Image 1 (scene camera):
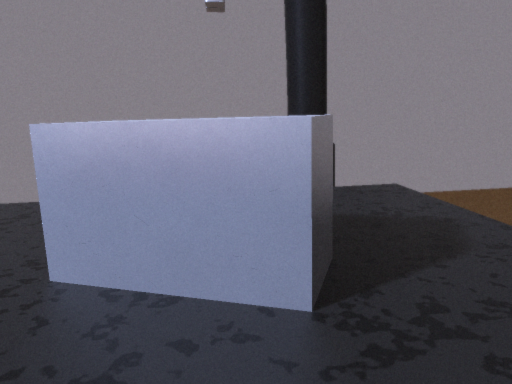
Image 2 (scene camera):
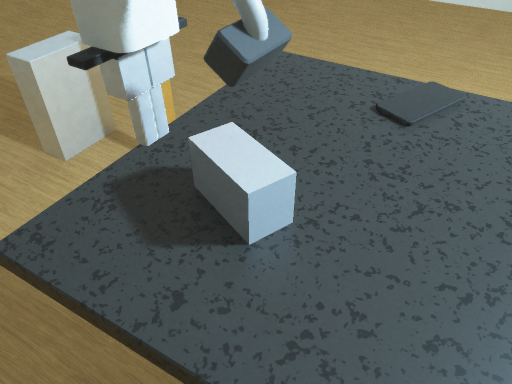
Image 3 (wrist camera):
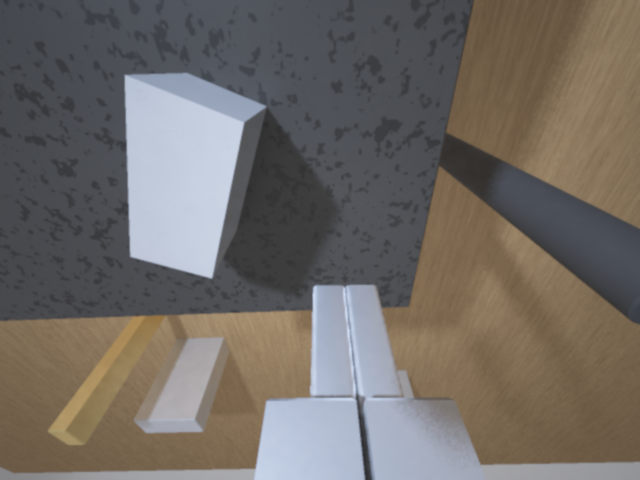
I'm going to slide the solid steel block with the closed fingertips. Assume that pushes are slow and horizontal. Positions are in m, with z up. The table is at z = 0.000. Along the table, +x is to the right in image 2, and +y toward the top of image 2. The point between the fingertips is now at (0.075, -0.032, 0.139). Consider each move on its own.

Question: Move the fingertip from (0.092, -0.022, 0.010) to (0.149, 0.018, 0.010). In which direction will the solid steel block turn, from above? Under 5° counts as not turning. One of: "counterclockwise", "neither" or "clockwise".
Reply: counterclockwise

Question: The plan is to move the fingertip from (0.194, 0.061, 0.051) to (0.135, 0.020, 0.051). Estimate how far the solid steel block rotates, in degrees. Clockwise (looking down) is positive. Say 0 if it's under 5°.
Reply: 44

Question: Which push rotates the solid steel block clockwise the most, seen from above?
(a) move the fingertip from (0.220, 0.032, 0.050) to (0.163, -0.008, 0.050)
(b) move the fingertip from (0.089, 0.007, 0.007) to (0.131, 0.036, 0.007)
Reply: (a)

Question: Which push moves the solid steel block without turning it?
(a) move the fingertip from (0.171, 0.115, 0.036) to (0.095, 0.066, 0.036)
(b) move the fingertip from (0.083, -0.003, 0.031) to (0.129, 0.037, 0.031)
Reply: (b)

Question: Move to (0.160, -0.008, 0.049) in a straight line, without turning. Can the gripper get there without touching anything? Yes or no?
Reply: No

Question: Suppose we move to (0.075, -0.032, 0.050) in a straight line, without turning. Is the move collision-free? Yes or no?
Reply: Yes

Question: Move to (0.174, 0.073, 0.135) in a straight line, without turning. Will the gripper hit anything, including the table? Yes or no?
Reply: No
